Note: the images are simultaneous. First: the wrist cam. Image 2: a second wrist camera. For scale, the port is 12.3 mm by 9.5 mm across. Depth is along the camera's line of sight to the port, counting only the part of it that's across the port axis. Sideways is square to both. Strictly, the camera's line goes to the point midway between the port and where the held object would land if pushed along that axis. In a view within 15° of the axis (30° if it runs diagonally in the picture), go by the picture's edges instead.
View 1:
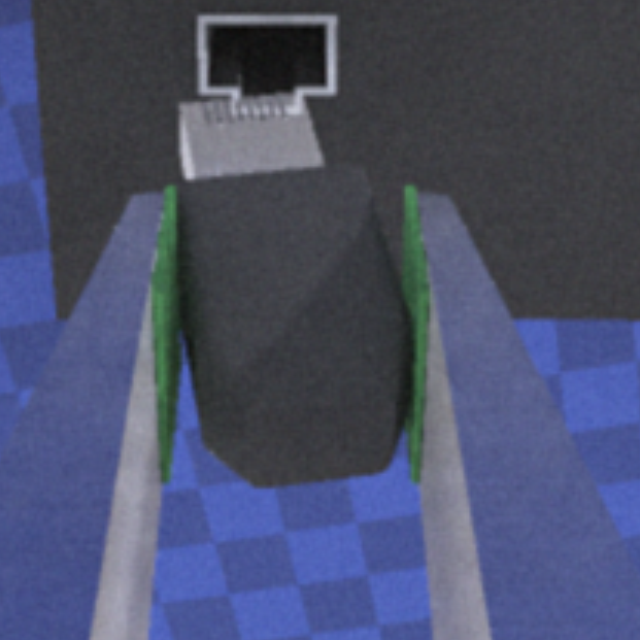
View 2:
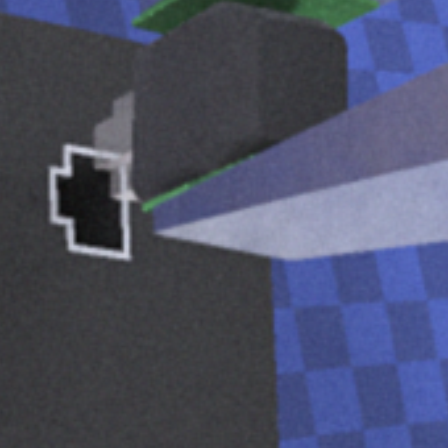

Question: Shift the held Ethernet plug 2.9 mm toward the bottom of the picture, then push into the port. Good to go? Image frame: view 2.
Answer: No. Swing the held Ethernet plug's back end 2.7° toward the top of the picture and 14.4° to the far side, pivoting on its tip. Then make that move, and slide it straight in.

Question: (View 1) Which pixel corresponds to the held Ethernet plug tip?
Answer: x=241, y=124

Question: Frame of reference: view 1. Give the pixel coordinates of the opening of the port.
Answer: x=267, y=55

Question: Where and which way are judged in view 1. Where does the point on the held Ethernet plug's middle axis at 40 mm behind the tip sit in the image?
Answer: x=319, y=434

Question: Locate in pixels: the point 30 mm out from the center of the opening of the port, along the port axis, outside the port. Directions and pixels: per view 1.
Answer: x=262, y=200

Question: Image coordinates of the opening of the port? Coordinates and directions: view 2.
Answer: x=97, y=202

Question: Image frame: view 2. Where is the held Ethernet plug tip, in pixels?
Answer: x=137, y=152

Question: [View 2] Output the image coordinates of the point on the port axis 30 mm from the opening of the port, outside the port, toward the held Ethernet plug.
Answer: x=240, y=127

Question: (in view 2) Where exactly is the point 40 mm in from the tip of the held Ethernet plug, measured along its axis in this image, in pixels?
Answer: x=299, y=86

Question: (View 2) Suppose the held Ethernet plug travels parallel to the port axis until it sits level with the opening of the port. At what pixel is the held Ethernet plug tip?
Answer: x=84, y=182

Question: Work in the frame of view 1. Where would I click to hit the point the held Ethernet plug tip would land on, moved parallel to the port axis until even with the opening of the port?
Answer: x=244, y=70

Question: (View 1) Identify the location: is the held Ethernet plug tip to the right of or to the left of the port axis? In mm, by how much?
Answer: left, 2.2 mm
